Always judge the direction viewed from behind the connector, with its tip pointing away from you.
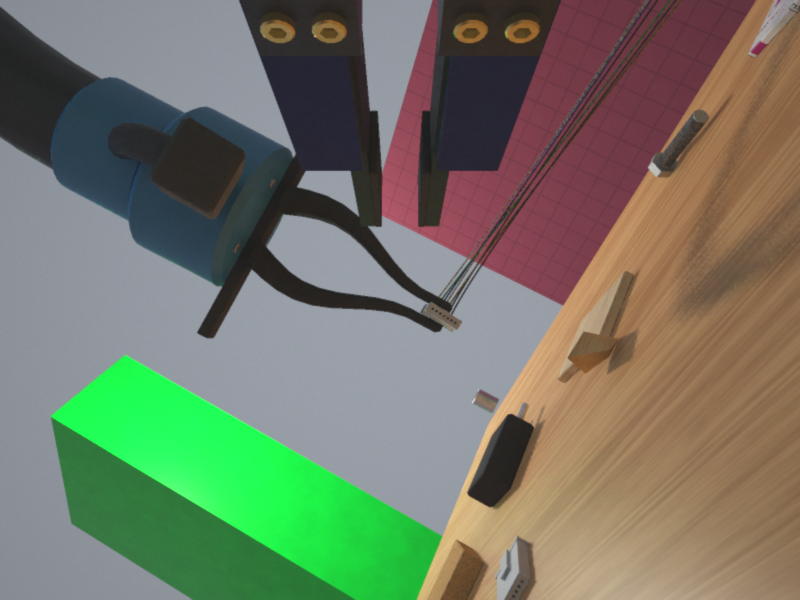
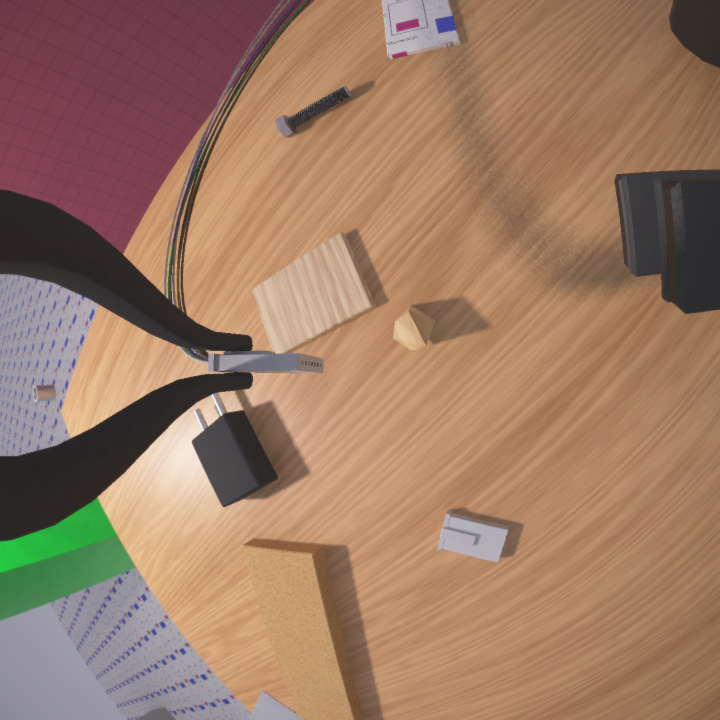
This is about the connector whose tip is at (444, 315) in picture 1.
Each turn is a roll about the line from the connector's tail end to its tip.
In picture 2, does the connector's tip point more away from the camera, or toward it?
toward
